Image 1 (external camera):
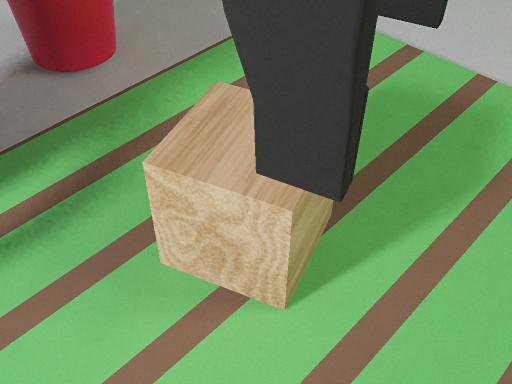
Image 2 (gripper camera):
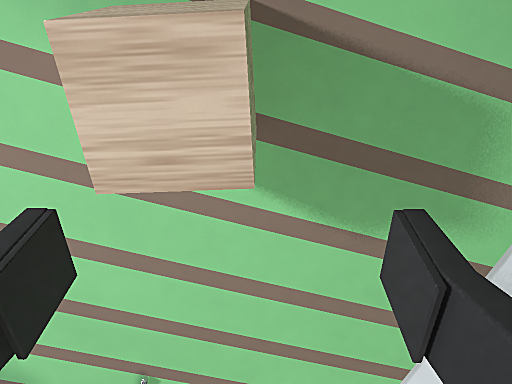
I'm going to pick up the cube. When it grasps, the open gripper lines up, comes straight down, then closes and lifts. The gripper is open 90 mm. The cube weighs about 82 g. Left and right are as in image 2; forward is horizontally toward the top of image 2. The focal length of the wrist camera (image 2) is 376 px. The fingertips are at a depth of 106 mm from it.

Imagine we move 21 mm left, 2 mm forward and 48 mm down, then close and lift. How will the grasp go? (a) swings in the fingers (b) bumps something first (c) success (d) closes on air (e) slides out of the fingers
c

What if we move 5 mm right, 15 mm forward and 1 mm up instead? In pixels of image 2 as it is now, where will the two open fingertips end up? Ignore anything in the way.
(69, 200) and (415, 201)

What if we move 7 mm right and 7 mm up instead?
(82, 260) and (421, 262)

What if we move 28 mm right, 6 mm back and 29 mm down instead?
(186, 206) and (438, 207)
